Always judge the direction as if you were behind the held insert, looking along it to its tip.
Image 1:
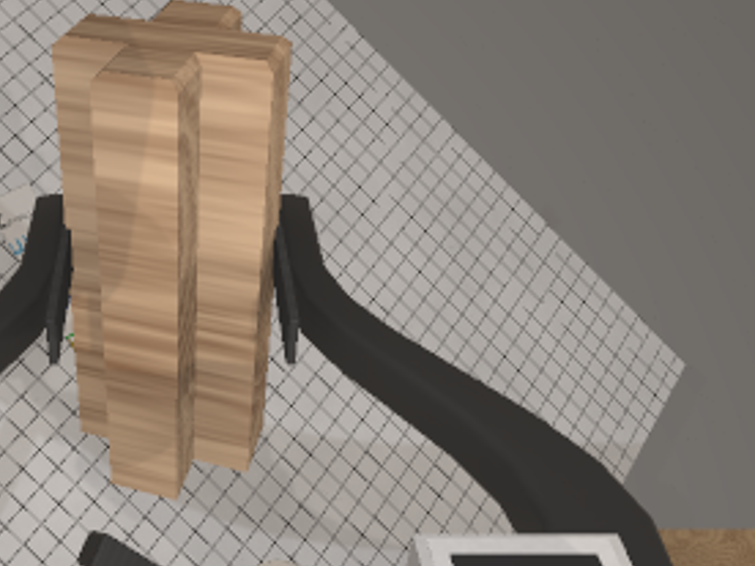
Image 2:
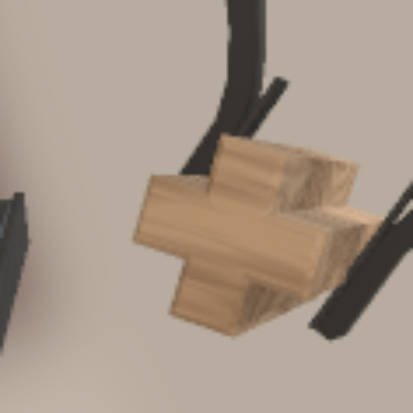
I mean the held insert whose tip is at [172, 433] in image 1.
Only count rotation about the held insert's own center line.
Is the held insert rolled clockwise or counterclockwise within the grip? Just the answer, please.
Clockwise
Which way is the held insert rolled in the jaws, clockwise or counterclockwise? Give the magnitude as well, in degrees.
18° clockwise
